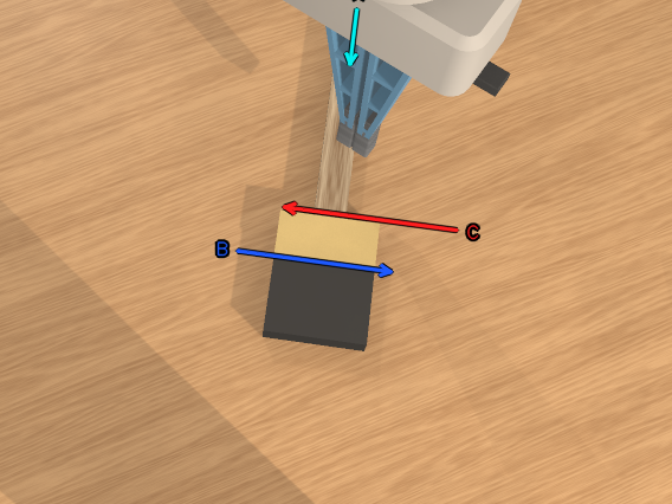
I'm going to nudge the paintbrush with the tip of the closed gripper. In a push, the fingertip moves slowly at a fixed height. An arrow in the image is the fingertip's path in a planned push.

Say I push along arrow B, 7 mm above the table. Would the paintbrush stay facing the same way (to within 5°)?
No.
